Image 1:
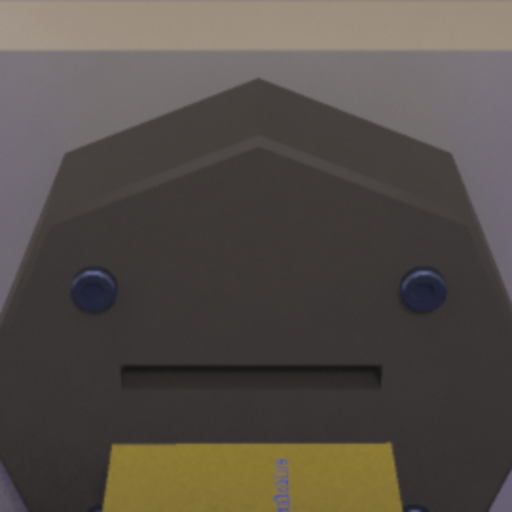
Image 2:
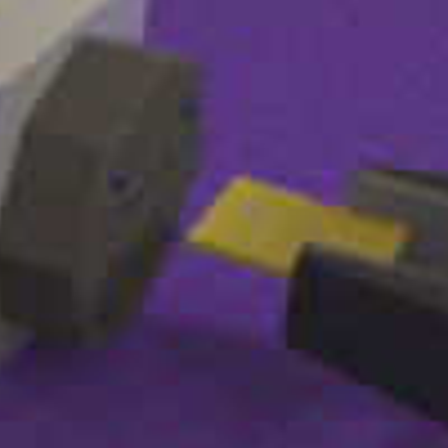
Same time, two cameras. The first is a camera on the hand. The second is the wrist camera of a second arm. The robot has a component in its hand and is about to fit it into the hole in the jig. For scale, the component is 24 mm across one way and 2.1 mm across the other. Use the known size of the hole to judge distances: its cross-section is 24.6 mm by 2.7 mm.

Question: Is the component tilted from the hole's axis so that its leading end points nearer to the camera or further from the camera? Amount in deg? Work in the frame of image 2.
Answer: 0°
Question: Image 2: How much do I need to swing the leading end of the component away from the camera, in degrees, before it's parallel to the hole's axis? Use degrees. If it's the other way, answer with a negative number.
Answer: 0
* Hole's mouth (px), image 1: (251, 377)
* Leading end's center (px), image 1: (251, 453)
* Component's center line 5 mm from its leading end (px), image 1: (252, 487)
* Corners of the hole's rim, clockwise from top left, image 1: (120, 364), (382, 364), (381, 389), (121, 389)
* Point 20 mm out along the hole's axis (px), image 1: (250, 506)
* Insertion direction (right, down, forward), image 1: [0.00, -0.32, 0.95]
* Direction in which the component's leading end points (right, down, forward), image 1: [-0.01, -0.32, 0.95]
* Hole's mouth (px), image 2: (146, 189)
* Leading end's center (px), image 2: (211, 210)
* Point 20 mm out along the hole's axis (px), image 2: (253, 223)
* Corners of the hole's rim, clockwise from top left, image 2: (174, 153), (172, 166), (115, 227), (117, 213)
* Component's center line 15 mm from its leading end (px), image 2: (293, 236)
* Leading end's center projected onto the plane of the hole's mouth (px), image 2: (146, 189)
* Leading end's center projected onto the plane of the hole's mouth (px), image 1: (252, 378)
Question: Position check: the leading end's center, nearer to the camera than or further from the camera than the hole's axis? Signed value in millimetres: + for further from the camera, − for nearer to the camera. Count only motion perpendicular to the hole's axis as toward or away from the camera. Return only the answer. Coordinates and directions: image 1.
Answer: 0
